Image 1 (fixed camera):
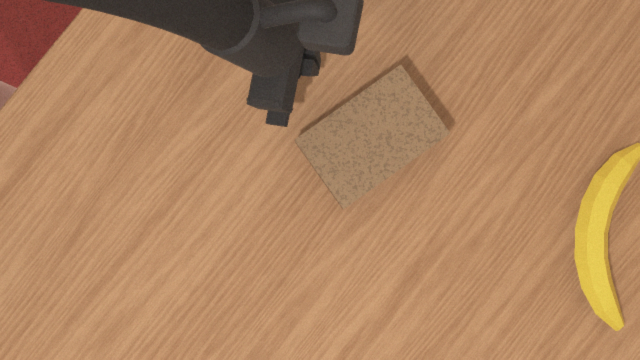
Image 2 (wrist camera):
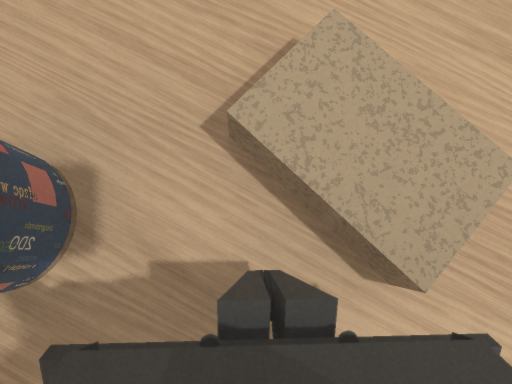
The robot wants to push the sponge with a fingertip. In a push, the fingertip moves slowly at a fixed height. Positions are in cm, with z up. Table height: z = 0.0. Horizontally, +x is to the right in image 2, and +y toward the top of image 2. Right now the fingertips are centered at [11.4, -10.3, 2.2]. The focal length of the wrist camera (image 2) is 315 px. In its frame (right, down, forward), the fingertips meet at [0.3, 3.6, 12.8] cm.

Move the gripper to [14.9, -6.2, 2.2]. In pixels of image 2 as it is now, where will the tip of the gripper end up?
[343, 181]

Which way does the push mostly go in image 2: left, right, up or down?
up

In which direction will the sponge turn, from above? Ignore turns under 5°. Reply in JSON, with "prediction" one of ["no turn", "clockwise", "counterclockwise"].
{"prediction": "no turn"}

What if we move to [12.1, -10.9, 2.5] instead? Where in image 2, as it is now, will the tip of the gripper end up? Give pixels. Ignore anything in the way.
[281, 294]
